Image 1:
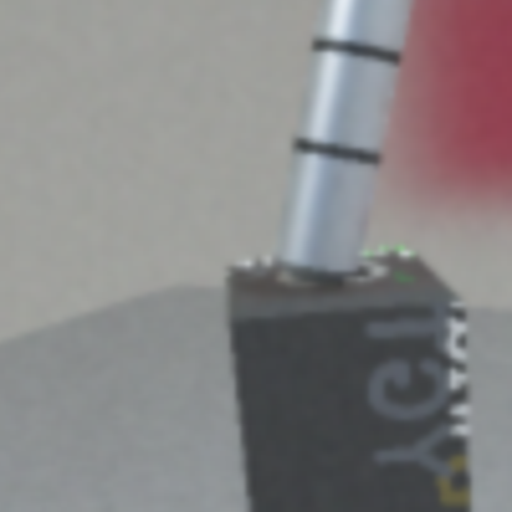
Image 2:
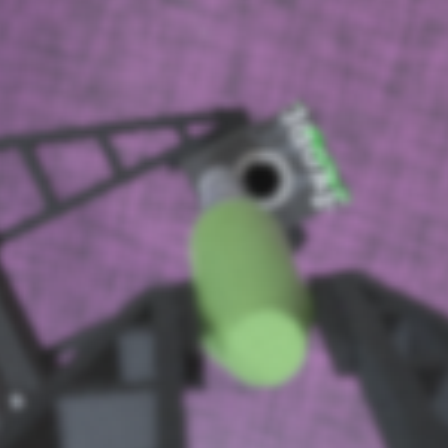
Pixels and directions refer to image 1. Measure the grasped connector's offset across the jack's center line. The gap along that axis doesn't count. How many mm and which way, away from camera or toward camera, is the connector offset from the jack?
6.1 mm toward the camera.
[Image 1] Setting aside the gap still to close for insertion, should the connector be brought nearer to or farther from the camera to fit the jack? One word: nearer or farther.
farther
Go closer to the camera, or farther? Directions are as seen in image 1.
Farther.
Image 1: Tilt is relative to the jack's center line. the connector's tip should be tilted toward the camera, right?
no
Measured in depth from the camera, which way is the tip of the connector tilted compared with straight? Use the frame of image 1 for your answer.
Toward the camera
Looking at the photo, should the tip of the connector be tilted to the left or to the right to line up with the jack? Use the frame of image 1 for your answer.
To the right.
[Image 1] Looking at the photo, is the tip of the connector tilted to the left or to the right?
To the left.
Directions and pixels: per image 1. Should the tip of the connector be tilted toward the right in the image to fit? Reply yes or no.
yes
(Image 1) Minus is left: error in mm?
-1.4 mm
